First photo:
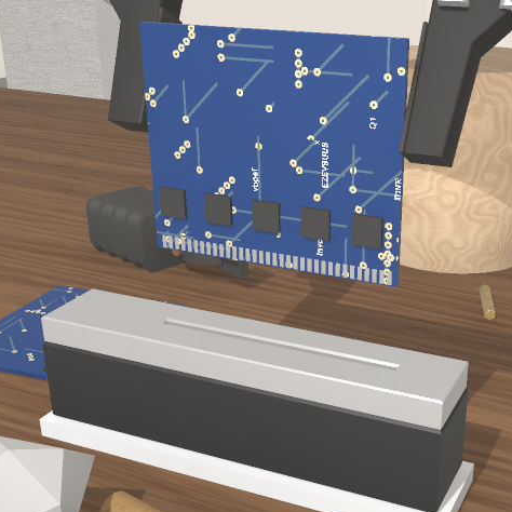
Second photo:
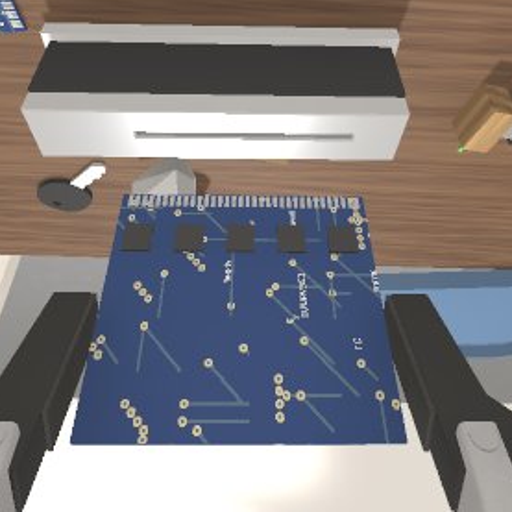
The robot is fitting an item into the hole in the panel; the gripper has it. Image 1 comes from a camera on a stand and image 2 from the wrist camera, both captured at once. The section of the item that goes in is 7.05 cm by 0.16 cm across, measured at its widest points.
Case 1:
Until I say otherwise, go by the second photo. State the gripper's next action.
It's lined up and straight, so push it straight in.
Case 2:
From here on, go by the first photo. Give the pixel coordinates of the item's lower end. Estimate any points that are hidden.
(272, 265)
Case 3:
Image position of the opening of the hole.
(273, 342)
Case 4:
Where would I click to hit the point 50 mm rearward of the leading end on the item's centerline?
(267, 71)
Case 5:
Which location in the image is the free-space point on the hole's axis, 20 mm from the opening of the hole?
(272, 275)
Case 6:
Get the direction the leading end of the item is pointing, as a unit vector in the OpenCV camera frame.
[-0.01, 0.91, 0.42]
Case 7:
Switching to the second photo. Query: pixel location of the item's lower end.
(243, 196)
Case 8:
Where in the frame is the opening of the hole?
(244, 136)
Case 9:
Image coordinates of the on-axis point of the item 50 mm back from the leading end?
(240, 391)
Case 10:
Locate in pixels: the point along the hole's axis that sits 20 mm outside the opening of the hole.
(243, 188)
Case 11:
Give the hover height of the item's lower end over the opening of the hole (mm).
23 mm
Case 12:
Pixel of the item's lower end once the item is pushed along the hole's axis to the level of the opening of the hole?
(244, 136)
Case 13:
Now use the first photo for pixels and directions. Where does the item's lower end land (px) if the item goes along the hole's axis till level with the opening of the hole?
(273, 342)
